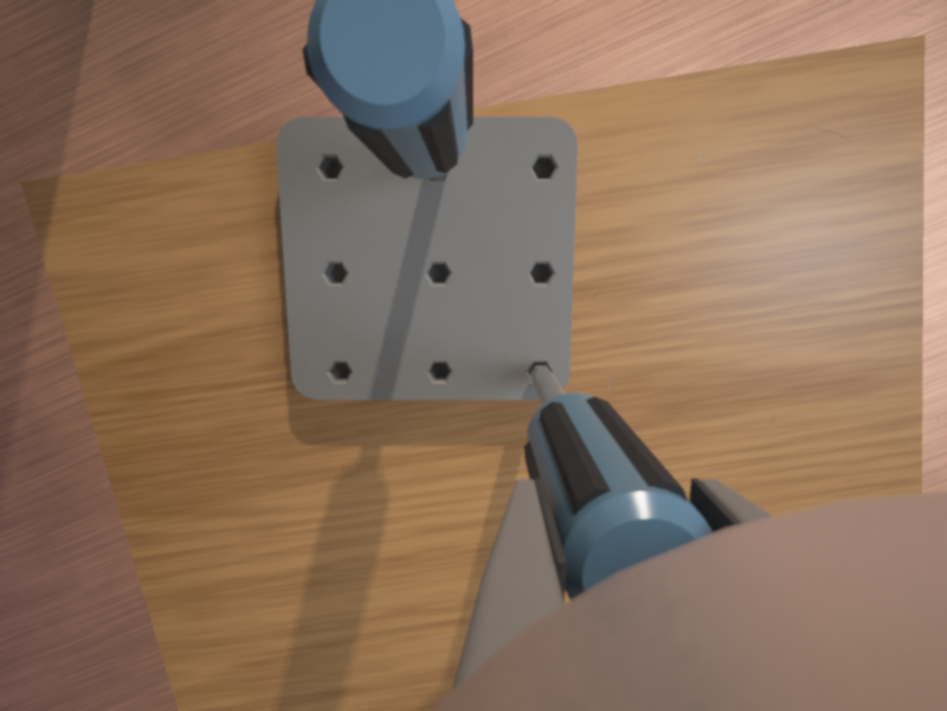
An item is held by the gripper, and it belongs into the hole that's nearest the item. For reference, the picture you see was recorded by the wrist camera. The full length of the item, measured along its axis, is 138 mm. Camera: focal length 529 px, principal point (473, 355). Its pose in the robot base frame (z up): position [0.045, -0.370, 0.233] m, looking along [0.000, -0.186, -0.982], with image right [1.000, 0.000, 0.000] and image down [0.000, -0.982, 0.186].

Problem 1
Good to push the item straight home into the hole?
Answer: Yes. It's lined up and straight, so slide it straight in.
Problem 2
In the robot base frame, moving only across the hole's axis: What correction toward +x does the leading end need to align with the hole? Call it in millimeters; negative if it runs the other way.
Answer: 0
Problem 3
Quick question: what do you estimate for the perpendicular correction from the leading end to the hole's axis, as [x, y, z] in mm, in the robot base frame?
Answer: [0.0, 0.0, 0.0]
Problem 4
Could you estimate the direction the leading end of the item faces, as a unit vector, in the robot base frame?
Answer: [0.00, 0.01, -1.00]
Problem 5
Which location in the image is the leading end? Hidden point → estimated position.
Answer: (540, 374)
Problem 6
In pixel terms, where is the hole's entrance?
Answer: (539, 372)
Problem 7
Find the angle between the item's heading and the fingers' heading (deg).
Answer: 0.4 deg
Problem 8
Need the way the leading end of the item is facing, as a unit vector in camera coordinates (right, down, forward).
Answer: [0.00, -0.20, 0.98]
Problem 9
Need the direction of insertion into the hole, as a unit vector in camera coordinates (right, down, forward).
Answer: [0.00, -0.19, 0.98]
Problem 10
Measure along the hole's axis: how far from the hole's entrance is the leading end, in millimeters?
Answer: Can't tell exactly from nearly end-on: roughly 0 to 10 mm. A look from the side would settle it.
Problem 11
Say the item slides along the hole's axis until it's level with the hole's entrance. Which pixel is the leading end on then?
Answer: (539, 372)
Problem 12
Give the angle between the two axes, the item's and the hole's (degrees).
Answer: 0.6 deg
